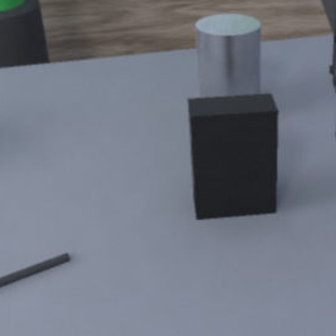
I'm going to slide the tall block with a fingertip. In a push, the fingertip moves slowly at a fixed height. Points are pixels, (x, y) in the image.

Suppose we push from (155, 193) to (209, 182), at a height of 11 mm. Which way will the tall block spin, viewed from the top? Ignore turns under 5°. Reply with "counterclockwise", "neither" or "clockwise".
clockwise
